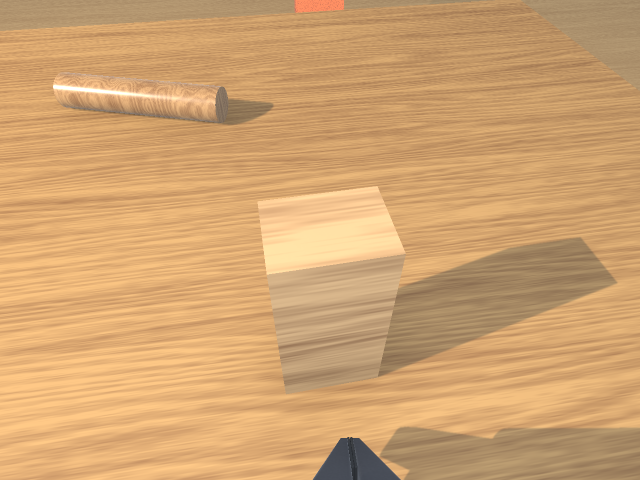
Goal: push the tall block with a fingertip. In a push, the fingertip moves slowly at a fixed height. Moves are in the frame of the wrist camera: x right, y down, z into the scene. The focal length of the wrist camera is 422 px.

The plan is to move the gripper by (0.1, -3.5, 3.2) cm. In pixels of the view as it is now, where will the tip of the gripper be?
(345, 329)

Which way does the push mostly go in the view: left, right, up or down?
up

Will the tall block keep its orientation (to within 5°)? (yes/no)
no

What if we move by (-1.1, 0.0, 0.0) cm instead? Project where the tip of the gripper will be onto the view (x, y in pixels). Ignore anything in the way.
(319, 449)
